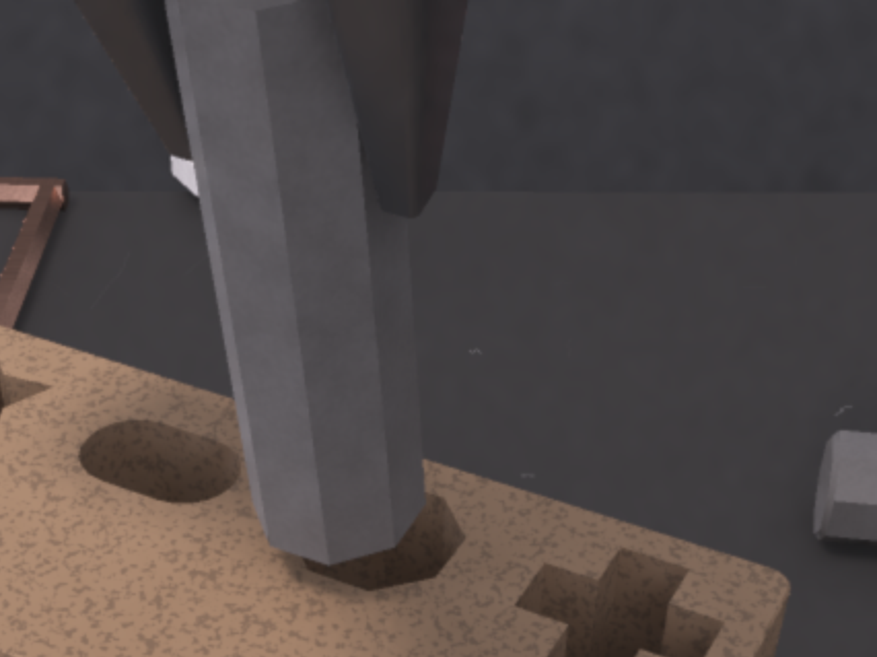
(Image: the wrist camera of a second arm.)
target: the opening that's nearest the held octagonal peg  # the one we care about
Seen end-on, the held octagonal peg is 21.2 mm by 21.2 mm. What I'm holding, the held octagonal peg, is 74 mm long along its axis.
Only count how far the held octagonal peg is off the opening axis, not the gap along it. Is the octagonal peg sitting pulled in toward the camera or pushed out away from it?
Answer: Pulled in toward the camera, 3.0 mm.
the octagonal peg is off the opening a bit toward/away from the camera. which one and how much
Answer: toward, 3.0 mm
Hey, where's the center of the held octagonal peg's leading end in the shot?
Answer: [339, 510]
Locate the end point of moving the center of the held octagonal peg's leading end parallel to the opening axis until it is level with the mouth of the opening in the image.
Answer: [340, 548]
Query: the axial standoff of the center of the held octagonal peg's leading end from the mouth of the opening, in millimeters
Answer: 6.4 mm
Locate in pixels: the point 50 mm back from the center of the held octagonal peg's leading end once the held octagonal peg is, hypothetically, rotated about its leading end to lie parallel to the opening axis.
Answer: [331, 146]
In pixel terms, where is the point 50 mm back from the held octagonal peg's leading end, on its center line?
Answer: [297, 166]
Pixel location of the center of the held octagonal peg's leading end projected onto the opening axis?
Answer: [377, 495]
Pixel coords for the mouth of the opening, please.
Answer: [377, 533]
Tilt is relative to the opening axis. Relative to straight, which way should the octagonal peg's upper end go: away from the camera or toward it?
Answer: Its upper end should go away from the camera.
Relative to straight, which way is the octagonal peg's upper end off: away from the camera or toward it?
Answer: Its upper end is off toward the camera.
